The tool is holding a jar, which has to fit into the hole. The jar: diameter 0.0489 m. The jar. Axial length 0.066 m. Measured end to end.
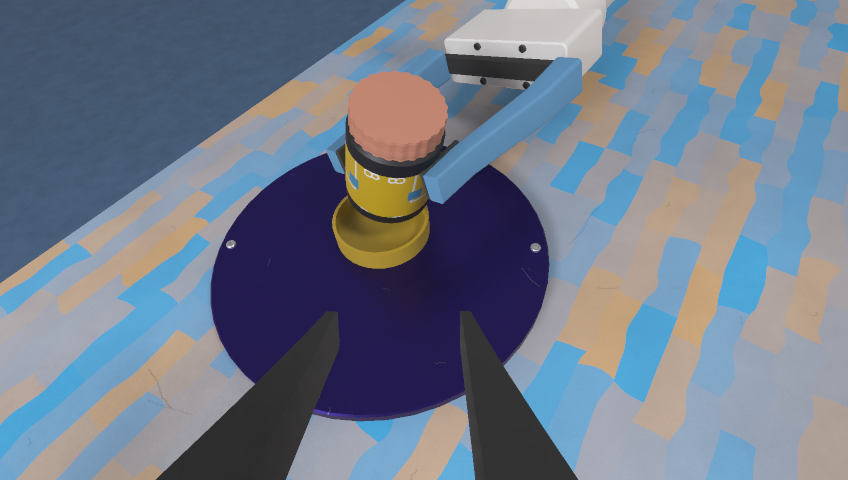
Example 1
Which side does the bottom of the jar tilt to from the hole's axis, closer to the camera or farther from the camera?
Farther
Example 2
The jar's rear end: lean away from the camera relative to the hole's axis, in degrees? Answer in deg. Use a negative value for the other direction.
-11
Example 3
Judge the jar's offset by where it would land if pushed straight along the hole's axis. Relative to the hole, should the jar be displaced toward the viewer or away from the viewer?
Toward the viewer
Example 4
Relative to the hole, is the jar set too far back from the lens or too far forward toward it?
Too far back from the lens, 7 mm.
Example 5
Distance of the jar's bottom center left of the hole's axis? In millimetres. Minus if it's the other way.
-8
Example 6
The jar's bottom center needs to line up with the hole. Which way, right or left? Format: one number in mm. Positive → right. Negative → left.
-8
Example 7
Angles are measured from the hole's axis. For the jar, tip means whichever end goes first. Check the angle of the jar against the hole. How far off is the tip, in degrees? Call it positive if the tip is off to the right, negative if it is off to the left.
-10°
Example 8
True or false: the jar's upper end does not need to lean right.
true
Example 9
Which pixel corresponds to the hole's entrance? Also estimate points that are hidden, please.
(380, 216)
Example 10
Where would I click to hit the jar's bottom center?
(388, 189)
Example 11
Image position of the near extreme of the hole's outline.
(386, 251)
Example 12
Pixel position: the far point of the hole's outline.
(374, 185)
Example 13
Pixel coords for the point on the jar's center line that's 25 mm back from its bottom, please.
(391, 162)
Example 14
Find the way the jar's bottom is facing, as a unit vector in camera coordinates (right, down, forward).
[-0.15, 0.49, 0.86]
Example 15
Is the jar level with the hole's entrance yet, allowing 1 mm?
No
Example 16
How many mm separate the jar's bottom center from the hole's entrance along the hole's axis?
14 mm
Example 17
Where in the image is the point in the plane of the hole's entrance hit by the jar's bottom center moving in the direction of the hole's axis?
(391, 205)
